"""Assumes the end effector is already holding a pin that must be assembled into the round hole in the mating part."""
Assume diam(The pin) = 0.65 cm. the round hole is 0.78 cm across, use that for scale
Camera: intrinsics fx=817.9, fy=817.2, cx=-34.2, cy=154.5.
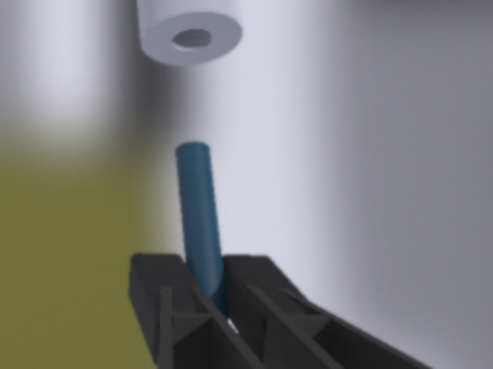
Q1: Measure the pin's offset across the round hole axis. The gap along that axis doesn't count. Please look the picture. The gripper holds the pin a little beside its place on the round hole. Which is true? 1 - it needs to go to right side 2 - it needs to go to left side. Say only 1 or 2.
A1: 1
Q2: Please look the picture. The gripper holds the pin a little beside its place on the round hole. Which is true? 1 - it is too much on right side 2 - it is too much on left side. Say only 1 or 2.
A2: 2
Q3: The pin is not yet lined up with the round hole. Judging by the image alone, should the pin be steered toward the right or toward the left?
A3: Toward the right
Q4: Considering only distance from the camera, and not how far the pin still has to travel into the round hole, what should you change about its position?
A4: Move it closer to the camera
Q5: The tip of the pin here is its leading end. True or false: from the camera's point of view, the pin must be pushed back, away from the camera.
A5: False
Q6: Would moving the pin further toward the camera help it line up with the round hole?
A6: Yes
